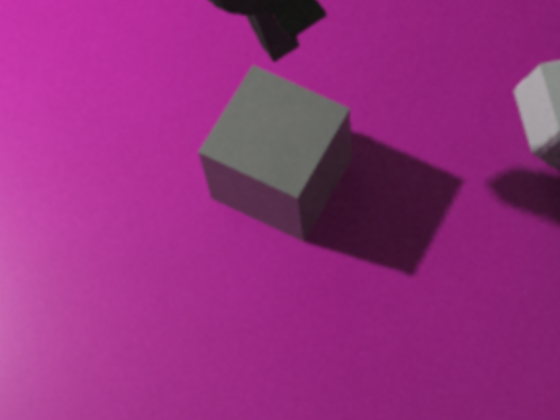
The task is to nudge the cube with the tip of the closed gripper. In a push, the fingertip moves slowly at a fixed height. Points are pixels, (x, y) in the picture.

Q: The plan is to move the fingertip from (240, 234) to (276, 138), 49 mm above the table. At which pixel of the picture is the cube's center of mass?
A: (278, 154)

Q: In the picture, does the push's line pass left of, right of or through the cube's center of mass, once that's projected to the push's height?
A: Through it

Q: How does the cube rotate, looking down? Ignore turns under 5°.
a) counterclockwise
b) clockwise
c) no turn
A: c
